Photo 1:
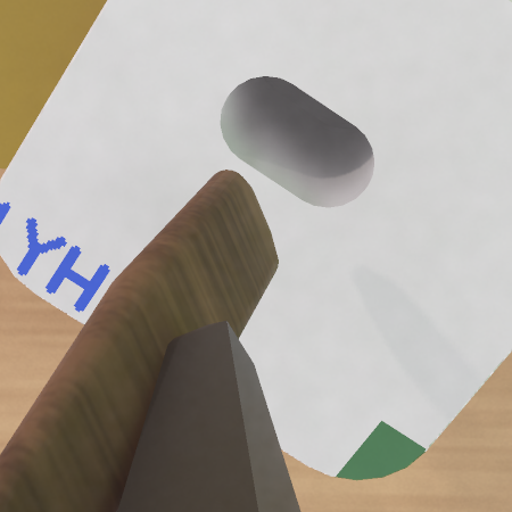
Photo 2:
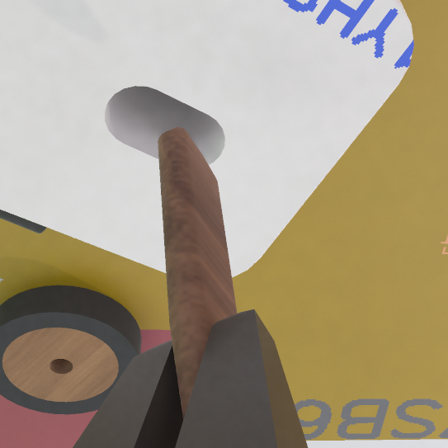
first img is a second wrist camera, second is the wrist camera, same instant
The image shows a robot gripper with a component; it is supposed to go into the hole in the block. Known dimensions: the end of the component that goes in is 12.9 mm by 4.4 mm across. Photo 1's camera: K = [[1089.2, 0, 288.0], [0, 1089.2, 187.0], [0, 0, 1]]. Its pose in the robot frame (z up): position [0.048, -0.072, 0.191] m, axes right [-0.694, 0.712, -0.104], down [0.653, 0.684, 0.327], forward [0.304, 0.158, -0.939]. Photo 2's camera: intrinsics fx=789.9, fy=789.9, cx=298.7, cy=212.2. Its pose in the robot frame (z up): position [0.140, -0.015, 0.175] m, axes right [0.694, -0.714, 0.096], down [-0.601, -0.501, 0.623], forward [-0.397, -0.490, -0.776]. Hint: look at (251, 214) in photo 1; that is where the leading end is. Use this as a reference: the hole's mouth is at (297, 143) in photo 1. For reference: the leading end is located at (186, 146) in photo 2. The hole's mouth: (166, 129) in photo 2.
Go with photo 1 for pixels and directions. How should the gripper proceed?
Tilt the component's rear end 5.1° to the right, pivoting on its leading end. Twist it 33.4° anticlockwise, as seen from its rear end. Shift the component 5.7 mm nearer to the camera. Then slide it straight in.

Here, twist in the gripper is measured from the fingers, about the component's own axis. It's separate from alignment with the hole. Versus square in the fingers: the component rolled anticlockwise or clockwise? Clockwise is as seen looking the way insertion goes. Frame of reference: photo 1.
Clockwise

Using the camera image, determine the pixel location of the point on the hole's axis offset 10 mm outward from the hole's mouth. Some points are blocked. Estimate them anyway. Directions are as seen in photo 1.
(288, 169)

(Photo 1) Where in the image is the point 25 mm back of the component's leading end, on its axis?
(192, 296)

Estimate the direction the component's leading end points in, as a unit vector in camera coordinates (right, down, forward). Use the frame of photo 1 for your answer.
[0.18, -0.27, 0.95]

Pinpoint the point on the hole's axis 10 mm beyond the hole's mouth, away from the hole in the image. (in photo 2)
(163, 165)

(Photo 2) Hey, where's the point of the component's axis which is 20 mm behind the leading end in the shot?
(197, 242)

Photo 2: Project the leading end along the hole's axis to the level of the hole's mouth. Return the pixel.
(187, 102)

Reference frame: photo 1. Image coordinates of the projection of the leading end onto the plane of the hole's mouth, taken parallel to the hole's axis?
(265, 178)

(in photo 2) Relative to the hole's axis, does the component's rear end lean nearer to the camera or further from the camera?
Further

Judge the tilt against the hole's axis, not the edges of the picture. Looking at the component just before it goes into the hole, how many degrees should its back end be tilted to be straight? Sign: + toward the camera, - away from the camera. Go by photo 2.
+2.8°

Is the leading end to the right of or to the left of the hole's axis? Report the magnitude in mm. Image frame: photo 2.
Right, 3.2 mm

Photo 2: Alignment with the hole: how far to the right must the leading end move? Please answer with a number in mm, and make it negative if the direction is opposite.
-3.2
